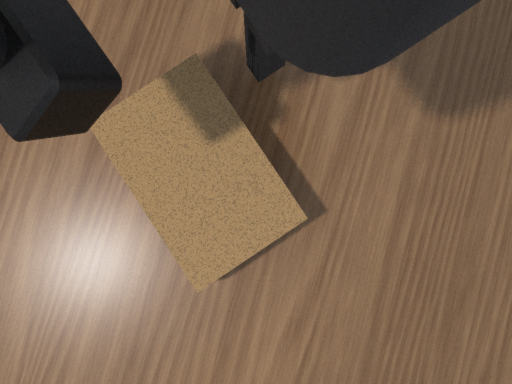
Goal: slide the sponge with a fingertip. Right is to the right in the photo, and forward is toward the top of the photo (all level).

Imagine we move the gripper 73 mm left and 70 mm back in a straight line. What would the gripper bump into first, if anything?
The sponge
